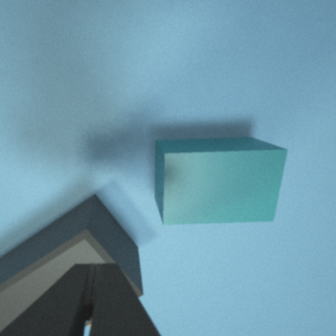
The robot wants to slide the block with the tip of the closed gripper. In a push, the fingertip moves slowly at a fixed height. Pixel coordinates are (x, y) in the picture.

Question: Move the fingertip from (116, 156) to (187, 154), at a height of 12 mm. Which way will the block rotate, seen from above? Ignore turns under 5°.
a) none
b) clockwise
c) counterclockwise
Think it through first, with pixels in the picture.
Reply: In the picture, it goes mostly right.
The center of mass is at (210, 177). Projected to the push's height, it's at (206, 174).
The push's line passes above the center of mass.
Pushing right, above the center of mass, turns it clockwise.
Answer: b
